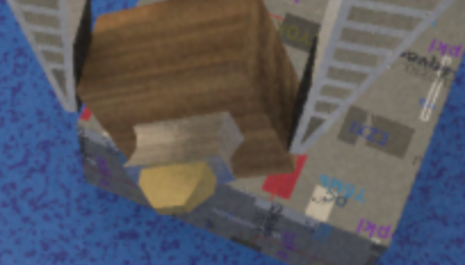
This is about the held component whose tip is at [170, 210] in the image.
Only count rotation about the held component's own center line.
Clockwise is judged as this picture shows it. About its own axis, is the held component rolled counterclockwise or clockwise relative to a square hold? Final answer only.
counterclockwise

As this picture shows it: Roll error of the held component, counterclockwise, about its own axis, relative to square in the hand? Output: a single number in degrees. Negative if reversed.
28.9
